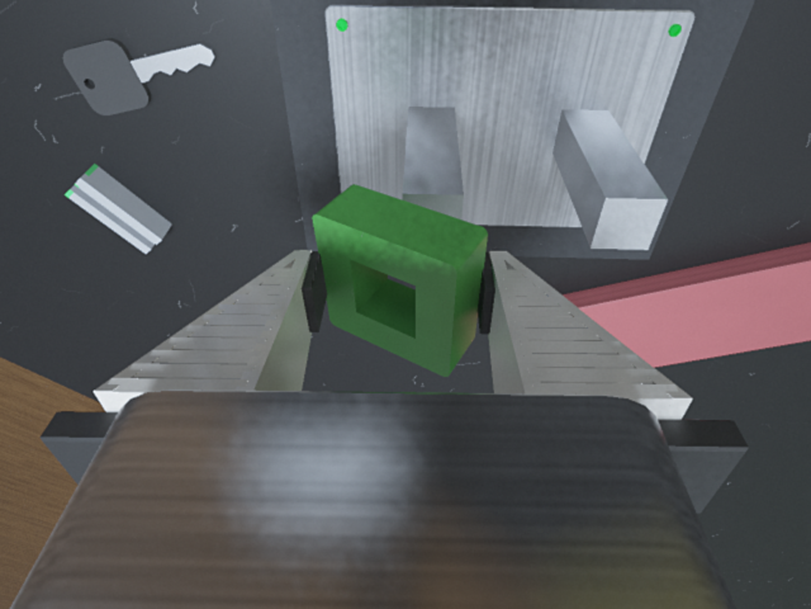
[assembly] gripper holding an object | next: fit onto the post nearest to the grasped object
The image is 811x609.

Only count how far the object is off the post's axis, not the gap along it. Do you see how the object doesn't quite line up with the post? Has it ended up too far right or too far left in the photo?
It's ended up too far left.
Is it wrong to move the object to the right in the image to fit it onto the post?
No
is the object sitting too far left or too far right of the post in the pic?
too far left
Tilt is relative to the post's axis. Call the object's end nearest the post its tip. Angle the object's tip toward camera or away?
away
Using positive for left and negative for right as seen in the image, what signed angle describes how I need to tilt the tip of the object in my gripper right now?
30°
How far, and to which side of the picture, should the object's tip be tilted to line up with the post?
30° to the left
